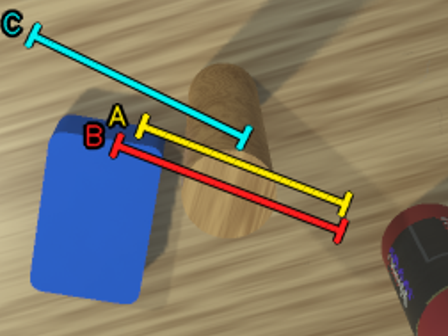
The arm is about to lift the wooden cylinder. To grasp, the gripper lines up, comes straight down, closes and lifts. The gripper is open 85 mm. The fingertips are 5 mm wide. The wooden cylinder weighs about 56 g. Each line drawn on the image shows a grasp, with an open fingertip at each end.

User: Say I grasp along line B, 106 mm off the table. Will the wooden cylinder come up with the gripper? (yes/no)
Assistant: yes
